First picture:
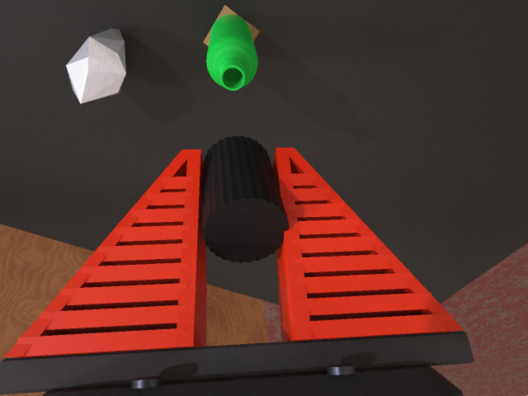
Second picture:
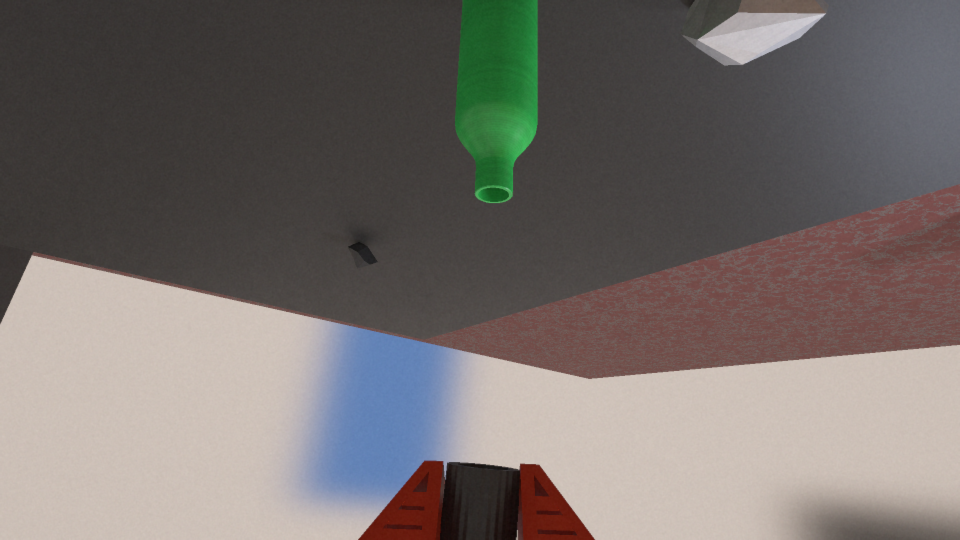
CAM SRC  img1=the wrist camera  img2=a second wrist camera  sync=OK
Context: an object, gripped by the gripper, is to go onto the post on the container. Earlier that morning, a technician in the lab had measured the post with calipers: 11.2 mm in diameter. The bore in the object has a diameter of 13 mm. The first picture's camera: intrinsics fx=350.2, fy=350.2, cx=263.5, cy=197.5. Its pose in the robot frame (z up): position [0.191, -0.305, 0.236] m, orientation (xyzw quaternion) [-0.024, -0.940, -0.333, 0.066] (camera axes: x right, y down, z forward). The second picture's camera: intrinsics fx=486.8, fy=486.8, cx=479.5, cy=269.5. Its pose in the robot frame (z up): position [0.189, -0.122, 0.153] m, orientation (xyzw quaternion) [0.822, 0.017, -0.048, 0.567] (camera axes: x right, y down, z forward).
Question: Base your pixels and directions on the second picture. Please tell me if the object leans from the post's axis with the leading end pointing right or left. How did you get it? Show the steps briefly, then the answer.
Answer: Leading end at [483, 466]
10 mm back along its center line: [480, 511]
If it were straight, that would be at [482, 511]
The difference has a component of 2.3 px left
At about 4.16 px/mm, that's 2.3 / 4.16 = 0.6 mm
Its rear end leans asin(0.6 / 10) = 3° that way, so its leading end points right
Final answer: right

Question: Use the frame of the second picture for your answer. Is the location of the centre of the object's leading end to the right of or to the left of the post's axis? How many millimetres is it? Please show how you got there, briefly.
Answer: Leading end at [483, 466], post at [493, 195]
Gap along the axis ≈ 74.4 mm
Pushed straight on, it lands at [493, 195]
Its miss has a component of 0.6 px left
Scale that way ≈ 3.39 px/mm
Offset = 0.6 / 3.39 = 0.2 mm
Final answer: left, 0.2 mm

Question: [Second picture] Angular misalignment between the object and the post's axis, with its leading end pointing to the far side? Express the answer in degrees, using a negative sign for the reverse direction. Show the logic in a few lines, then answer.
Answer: Leading end at [483, 466]
10 mm back along its center line: [480, 511]
If it were straight, that would be at [482, 511]
The difference has a component of 0.0 px to the far side
At about 0.64 px/mm, that's 0.0 / 0.64 = 0.0 mm
Its rear end leans asin(0.0 / 10) = 0° that way
Final answer: 0
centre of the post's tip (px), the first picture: [232, 78]
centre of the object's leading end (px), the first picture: [236, 165]
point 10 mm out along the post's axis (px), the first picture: [233, 86]
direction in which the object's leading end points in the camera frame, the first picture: [-0.14, -0.59, 0.80]
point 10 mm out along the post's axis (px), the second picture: [492, 226]
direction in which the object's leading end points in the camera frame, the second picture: [0.09, -0.95, 0.31]
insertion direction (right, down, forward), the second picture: [0.04, -0.95, 0.31]
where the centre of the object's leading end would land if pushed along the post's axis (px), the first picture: [233, 78]
